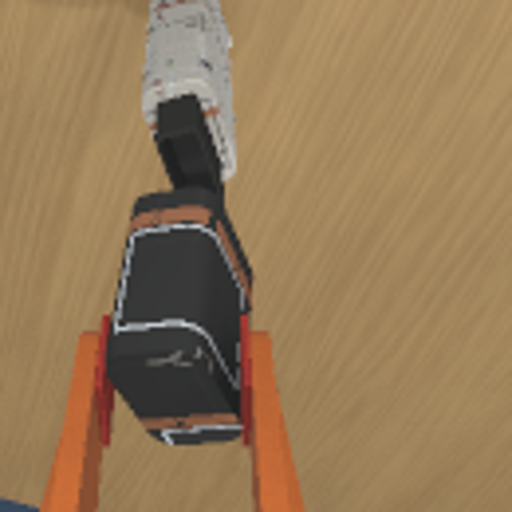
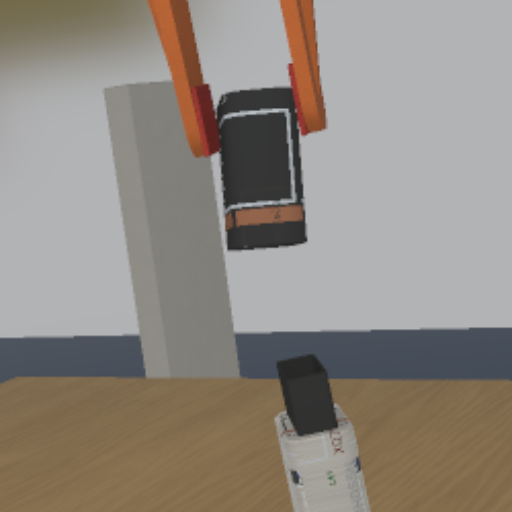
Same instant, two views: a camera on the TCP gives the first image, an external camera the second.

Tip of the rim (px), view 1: (190, 172)
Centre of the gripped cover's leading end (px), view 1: (194, 242)
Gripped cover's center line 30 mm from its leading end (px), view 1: (178, 378)
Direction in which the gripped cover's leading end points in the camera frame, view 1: [0.07, -0.63, 0.78]
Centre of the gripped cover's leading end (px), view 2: (265, 247)
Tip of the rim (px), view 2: (300, 366)
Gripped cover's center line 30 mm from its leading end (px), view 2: (255, 119)
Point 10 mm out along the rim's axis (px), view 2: (292, 327)
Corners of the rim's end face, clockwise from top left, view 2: (275, 361), (313, 353), (327, 372), (286, 381)
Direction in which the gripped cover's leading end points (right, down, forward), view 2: [0.08, 1.00, 0.04]
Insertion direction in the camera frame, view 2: [0.23, 0.96, 0.16]
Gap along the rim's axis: 31.4 mm
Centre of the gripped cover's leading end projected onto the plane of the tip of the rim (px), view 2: (292, 374)
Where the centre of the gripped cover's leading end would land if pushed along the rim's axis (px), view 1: (194, 147)

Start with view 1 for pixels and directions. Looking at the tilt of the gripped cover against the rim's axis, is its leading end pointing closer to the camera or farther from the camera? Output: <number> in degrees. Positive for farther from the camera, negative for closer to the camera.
-10

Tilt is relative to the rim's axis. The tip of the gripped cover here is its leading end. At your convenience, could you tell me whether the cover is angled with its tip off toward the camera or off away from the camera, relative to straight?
Toward

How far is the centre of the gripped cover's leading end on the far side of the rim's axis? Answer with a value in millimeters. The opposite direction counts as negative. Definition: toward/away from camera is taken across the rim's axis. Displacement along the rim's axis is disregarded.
-6.5

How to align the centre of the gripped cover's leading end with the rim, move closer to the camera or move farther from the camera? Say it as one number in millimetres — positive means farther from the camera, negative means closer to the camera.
6.5

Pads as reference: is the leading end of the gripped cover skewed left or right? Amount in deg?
Right, 5°

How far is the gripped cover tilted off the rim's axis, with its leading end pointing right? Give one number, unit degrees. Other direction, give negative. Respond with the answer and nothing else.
6

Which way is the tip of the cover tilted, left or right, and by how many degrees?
Right, 6 degrees

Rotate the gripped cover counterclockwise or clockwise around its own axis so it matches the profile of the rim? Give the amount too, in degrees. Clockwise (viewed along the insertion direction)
Clockwise, 1°

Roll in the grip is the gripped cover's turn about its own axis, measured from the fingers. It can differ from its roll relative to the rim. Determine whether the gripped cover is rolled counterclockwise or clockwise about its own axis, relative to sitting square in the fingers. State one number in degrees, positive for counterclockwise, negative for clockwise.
17
